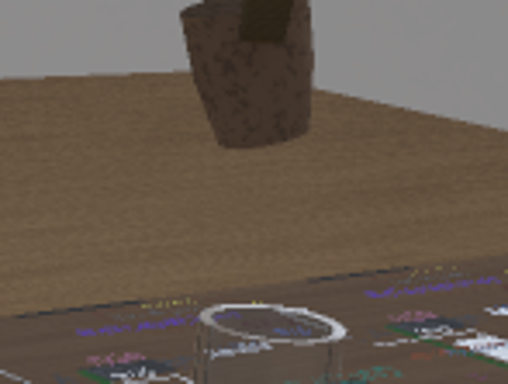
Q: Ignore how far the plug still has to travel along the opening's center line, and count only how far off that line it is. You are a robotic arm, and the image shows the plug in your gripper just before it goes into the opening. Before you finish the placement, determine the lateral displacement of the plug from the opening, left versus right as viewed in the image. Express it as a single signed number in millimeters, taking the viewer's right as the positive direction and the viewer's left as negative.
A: -8.3 mm
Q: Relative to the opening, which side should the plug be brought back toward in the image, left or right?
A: Right
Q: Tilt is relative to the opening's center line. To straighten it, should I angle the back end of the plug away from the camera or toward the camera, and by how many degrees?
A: Away from the camera, 4 degrees
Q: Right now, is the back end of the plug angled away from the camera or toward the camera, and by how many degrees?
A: Toward the camera, 4 degrees
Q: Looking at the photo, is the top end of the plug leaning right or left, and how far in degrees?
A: Left, 15°
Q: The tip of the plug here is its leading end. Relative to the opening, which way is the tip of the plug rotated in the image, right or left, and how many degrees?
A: Right, 15 degrees
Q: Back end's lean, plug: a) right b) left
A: b
